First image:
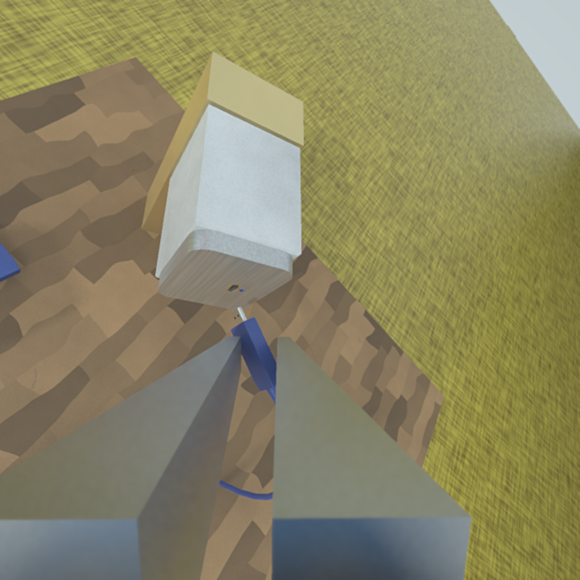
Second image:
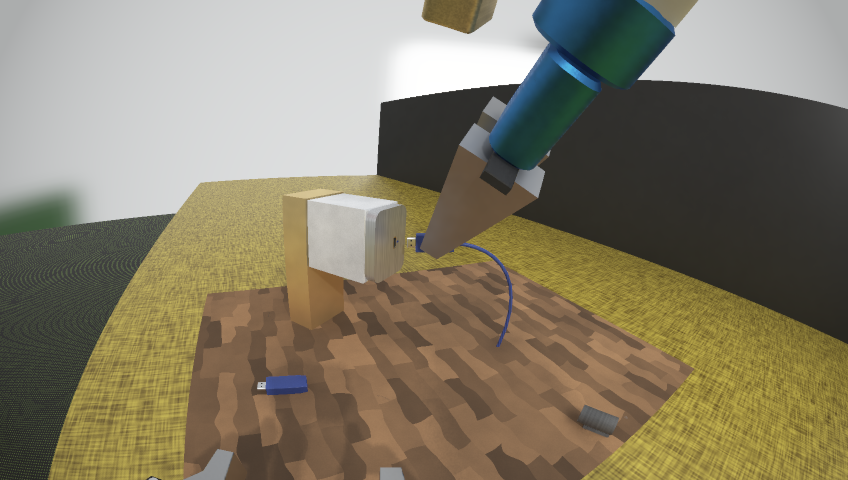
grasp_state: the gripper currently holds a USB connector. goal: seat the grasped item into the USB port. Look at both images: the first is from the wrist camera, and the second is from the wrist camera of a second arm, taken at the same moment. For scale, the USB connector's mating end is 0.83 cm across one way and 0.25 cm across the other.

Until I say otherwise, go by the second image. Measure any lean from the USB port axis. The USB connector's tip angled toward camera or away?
toward
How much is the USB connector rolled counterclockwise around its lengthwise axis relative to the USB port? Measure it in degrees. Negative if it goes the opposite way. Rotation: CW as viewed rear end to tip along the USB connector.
1
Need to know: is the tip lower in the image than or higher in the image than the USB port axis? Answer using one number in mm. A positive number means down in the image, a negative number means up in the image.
-2.3
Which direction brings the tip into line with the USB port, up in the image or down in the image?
down
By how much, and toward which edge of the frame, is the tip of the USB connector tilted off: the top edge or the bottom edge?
11° toward the bottom edge
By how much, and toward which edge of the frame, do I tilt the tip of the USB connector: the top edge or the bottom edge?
11° toward the top edge
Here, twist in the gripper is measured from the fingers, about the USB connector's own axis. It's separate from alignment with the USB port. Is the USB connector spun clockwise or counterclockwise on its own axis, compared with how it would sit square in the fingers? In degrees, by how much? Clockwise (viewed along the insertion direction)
clockwise, 33°
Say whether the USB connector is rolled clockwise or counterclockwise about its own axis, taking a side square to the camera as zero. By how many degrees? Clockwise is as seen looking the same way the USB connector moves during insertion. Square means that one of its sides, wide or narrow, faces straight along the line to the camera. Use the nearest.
Unclear from this view: somewhere between 6° counterclockwise and 52° counterclockwise. A closer look or another angle would help.
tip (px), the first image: (235, 309)
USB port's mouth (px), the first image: (232, 288)
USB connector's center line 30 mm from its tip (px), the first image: (263, 369)
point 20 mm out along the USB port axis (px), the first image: (230, 329)
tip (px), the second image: (407, 242)
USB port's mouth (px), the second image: (394, 242)
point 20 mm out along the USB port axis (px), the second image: (416, 247)
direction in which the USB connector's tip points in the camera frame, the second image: [-1.00, -0.02, -0.07]
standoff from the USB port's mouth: 10.9 mm
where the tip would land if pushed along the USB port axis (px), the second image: (395, 239)
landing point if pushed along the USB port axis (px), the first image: (237, 287)
